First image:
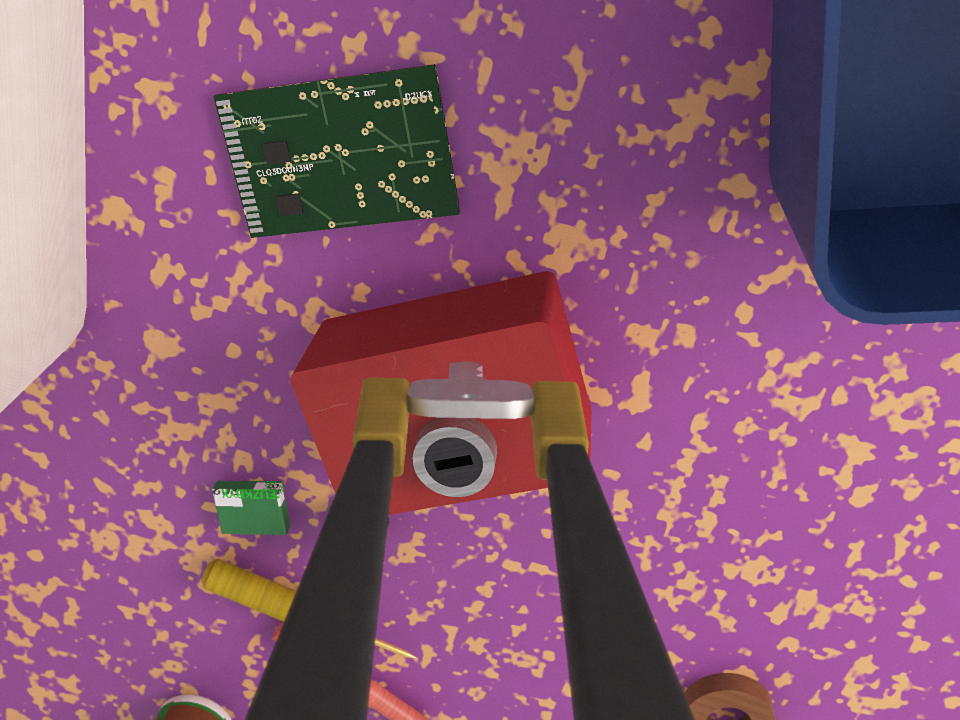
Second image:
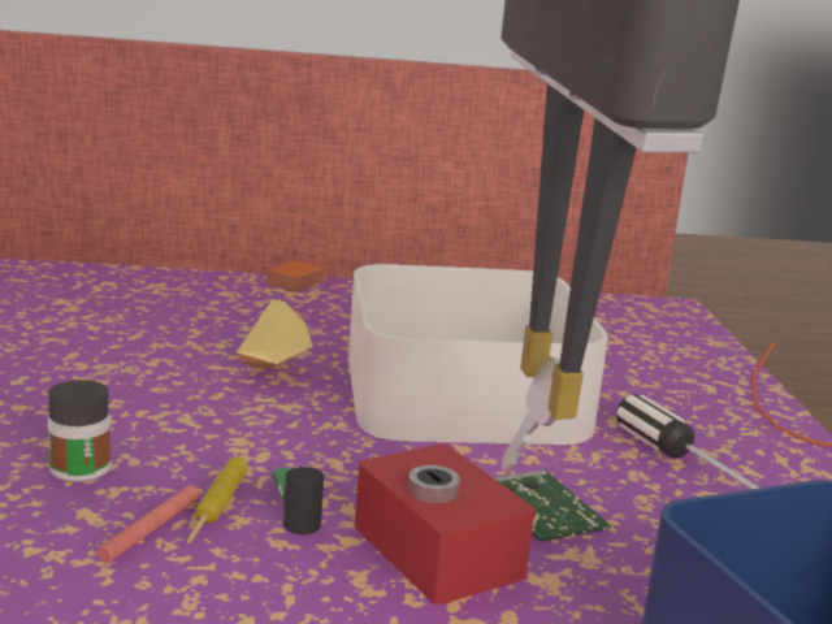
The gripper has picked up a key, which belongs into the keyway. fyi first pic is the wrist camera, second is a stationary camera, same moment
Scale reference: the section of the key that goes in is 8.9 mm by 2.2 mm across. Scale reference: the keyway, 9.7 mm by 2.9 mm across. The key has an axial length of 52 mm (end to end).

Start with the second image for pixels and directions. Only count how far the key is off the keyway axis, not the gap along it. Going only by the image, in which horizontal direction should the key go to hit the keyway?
Leftward

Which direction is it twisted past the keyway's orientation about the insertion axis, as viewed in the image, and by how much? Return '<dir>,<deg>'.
clockwise,16

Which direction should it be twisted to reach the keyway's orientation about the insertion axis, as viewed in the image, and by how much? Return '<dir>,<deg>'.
counterclockwise,16

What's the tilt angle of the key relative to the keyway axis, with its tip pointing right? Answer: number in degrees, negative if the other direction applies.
-20

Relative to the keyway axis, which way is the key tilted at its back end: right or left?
Right

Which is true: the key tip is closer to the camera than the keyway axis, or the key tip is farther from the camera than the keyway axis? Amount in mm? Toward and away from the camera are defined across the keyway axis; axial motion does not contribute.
6.9 mm farther

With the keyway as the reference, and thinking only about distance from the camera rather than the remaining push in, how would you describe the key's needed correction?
Closer to the camera
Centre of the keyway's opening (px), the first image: (453, 462)
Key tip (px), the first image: (468, 366)
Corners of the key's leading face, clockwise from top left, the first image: (462, 361), (474, 361), (474, 370), (462, 370)
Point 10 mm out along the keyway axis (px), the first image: (448, 485)
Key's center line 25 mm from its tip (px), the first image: (469, 384)
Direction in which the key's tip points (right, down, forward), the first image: [-0.01, -0.15, 0.99]
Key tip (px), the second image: (504, 470)
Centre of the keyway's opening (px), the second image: (434, 476)
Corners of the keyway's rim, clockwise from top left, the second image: (425, 472), (431, 471), (443, 481), (437, 482)
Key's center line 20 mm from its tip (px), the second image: (526, 431)
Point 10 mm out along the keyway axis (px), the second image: (436, 455)
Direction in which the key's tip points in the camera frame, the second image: [-0.42, 0.85, 0.32]
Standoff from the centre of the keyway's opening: 3.0 mm
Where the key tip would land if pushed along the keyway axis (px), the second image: (504, 477)
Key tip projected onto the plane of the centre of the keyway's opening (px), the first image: (470, 360)
